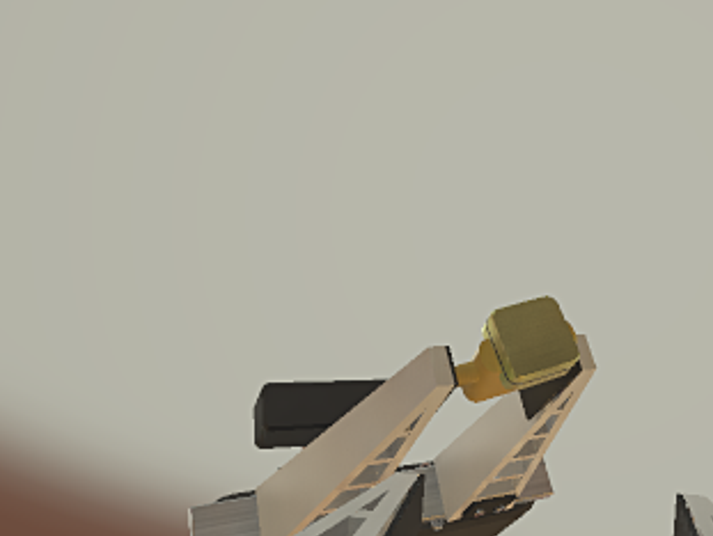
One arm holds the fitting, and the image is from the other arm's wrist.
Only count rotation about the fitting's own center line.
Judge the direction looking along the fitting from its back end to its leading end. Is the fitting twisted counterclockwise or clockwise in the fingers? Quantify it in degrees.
clockwise, 7.7 deg
